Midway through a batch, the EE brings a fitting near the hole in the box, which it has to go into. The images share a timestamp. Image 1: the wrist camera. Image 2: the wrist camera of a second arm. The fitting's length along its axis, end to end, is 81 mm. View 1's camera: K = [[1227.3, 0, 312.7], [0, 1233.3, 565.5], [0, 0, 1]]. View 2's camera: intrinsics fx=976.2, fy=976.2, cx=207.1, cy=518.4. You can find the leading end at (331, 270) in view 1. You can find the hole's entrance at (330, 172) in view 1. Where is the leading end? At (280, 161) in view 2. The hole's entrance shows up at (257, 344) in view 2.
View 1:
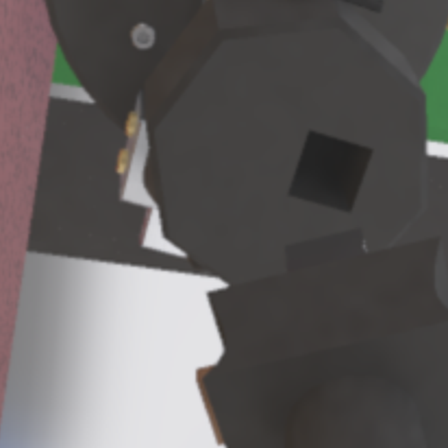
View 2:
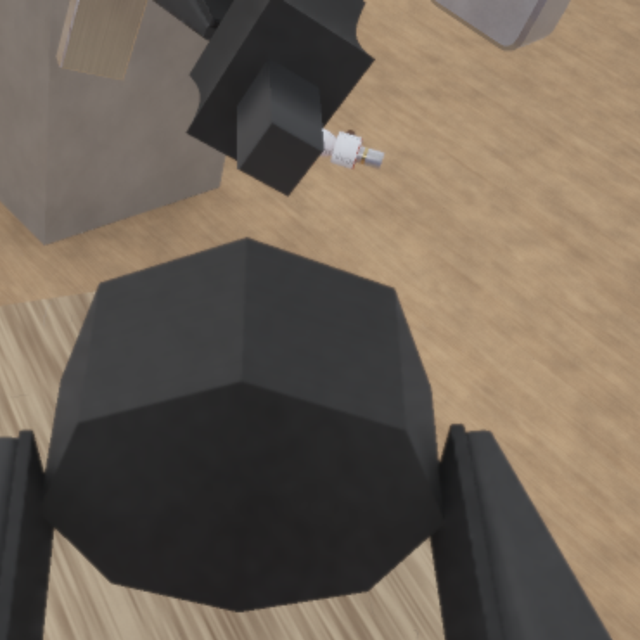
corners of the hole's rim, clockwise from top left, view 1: (308, 129), (373, 149), (350, 213), (287, 195)
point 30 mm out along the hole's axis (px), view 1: (360, 263)
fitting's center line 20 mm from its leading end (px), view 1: (342, 358)
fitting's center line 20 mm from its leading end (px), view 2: (276, 83)
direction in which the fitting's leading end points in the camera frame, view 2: [-0.02, 0.80, -0.60]
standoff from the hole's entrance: 40.4 mm
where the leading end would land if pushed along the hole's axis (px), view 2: (278, 381)
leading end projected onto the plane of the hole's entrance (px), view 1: (295, 143)
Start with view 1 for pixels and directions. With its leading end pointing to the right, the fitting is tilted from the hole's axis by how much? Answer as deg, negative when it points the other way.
3.7
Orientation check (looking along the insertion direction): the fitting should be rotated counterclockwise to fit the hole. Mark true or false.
False
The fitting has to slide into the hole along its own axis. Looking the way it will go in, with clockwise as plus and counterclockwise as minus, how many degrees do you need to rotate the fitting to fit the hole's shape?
+31.8°
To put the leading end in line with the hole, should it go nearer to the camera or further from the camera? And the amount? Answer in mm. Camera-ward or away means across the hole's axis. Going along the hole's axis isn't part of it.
5.6 mm further
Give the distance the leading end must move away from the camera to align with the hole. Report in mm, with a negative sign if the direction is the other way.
5.6
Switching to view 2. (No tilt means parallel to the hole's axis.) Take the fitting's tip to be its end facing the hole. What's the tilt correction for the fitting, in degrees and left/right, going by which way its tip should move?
1.8° left
